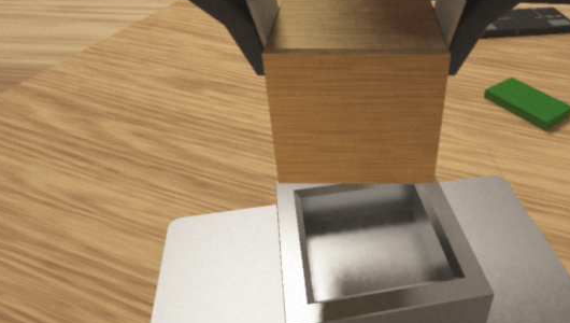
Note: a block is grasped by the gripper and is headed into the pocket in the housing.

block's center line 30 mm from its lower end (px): [356, 30]
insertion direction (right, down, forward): [0.00, 0.82, 0.57]
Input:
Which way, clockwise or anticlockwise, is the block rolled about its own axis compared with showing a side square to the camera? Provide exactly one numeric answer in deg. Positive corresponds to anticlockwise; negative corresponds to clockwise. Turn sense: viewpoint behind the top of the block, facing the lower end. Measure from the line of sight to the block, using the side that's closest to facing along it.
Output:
0.1
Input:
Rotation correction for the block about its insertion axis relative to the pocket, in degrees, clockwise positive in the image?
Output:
-11.0
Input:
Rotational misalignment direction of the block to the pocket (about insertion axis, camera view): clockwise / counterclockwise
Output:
clockwise
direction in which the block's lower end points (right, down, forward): [0.00, 0.82, 0.57]
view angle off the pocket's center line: 41.8°
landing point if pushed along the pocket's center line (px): [356, 221]
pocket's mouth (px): [370, 229]
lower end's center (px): [356, 139]
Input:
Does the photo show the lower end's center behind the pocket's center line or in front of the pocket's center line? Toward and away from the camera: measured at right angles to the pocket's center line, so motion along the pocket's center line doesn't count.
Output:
behind
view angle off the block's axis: 52.7°
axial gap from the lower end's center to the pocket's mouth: 31 mm
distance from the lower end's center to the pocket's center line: 5 mm
